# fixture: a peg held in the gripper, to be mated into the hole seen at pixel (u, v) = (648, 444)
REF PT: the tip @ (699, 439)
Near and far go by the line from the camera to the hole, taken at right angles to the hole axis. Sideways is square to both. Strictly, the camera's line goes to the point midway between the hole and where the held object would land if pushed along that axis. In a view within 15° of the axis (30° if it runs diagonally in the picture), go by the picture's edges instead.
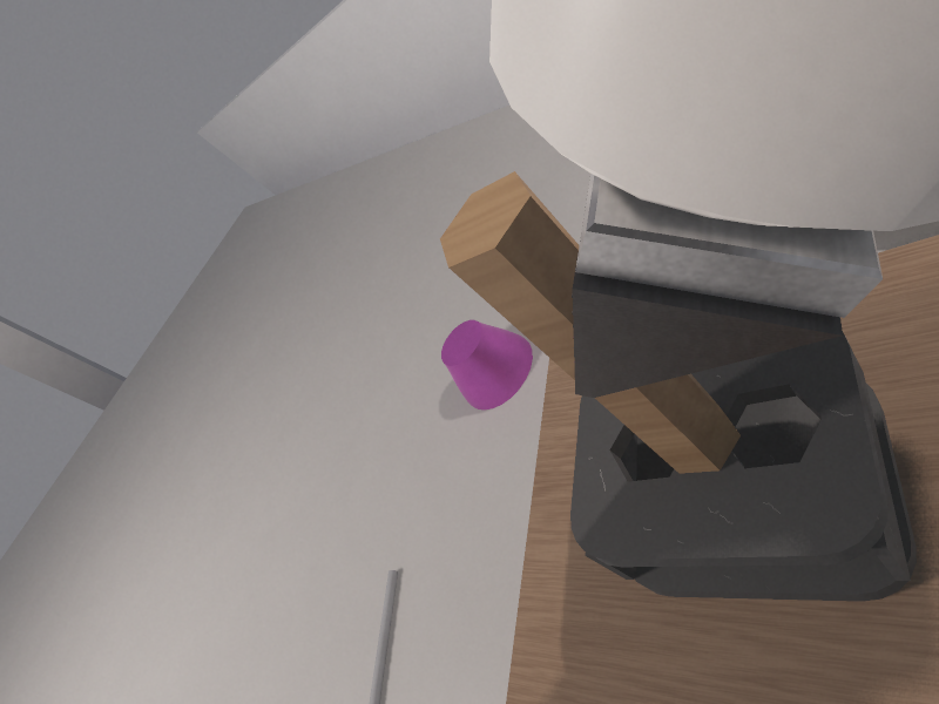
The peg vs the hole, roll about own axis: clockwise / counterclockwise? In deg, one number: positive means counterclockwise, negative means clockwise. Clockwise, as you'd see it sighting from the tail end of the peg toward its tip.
-3
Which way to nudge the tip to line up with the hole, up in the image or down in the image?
Down
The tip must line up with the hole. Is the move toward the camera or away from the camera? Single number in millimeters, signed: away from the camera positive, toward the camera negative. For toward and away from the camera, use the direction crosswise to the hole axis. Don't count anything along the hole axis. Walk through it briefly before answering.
Tip at (699, 439), hole at (648, 444)
Gap along the axis ≈ 0.1 mm
Pushed straight in, it lands at (699, 439)
Its miss has a component of 32.4 px toward the camera
Scale that way ≈ 2.95 px/mm
Offset = 32.4 / 2.95 = 11.0 mm
So: 11.0
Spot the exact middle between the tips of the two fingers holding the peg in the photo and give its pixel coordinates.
(591, 340)
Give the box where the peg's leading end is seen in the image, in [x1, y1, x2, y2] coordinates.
[663, 407, 738, 473]
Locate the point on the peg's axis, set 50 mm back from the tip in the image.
(611, 350)
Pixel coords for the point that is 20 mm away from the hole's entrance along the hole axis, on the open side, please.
(615, 414)
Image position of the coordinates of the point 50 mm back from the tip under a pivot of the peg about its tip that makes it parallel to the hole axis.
(611, 350)
